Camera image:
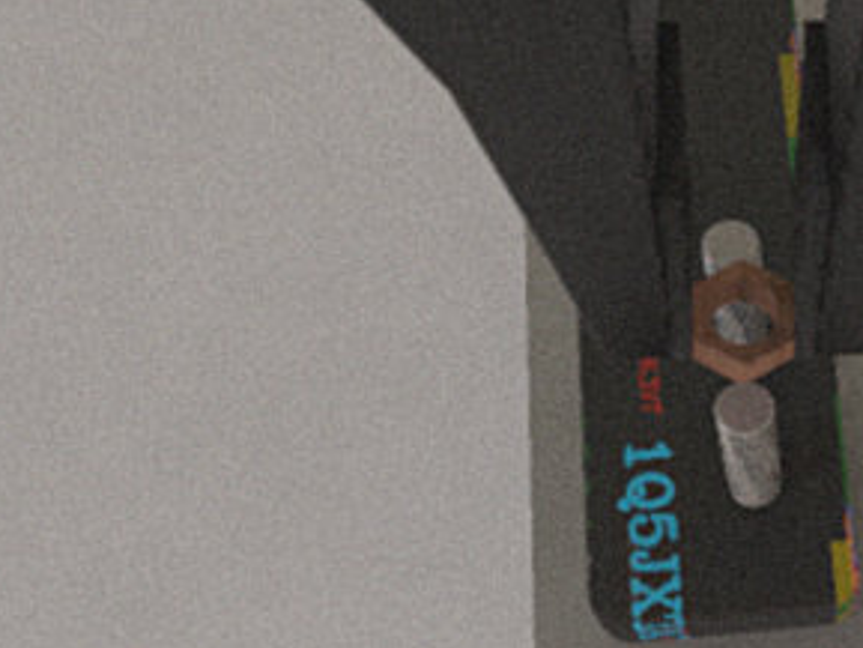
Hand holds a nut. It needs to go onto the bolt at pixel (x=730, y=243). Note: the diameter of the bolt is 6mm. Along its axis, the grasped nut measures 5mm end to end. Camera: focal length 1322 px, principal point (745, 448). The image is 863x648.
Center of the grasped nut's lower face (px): (741, 333)
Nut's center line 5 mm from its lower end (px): (744, 311)
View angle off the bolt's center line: 29.7°
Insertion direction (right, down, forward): [0.05, 0.35, 0.93]
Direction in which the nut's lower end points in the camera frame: [-0.05, 0.32, 0.95]
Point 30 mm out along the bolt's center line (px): (707, 62)
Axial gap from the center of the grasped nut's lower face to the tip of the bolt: 3.2 mm
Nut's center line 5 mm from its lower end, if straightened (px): (738, 310)
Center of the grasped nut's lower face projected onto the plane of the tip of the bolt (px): (743, 347)
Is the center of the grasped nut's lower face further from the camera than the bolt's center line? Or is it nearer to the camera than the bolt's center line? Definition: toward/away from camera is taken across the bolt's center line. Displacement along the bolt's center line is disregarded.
Nearer
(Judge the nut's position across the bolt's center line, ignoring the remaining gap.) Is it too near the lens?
Yes
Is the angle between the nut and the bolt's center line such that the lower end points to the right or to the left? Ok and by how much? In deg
5.4° left
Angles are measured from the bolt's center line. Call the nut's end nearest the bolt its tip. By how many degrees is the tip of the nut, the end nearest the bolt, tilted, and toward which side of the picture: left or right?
5.4° to the left
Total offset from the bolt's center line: 11.9 mm
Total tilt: 6.2°
